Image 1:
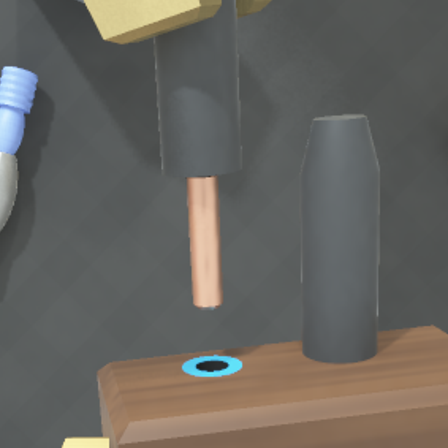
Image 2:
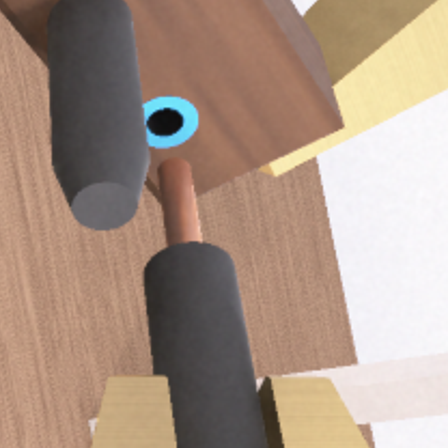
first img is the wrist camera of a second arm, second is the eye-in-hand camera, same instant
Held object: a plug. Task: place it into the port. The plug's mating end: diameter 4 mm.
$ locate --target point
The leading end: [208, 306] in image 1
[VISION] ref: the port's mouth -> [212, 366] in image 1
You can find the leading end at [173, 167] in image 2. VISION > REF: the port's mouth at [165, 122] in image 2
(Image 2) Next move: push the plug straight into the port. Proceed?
Yes. It's lined up and straight, so guide it straight in.
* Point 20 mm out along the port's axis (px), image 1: [205, 221]
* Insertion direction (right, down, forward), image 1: [0.08, 0.94, 0.32]
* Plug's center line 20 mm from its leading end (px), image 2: [190, 287]
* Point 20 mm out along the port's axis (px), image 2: [181, 232]
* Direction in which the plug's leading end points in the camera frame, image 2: [0.04, -0.72, 0.69]
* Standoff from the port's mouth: 0.85 cm
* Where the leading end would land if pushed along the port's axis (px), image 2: [166, 122]
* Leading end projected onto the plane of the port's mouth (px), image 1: [211, 366]
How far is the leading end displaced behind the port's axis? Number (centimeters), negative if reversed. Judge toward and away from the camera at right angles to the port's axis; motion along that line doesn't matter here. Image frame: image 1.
-0.02
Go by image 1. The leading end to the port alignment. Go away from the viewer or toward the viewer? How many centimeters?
0.02 cm away
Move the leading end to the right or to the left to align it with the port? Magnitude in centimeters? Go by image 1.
0.01 cm right
